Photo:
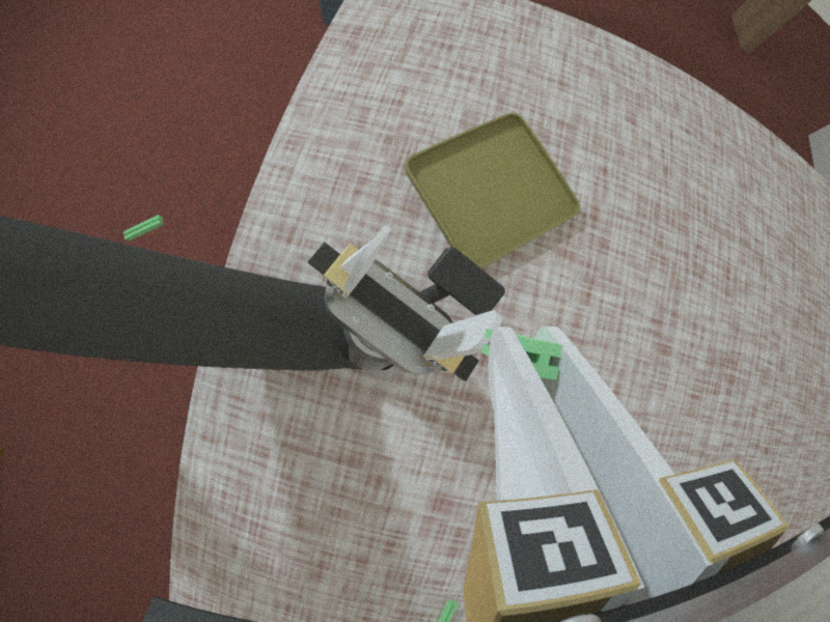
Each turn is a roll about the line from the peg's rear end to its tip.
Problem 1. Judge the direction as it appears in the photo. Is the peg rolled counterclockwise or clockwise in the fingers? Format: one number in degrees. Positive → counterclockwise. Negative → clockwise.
-10
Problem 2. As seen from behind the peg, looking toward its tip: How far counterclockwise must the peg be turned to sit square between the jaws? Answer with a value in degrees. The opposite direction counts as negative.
10
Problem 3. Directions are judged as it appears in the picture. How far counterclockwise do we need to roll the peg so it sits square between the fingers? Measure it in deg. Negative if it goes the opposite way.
10
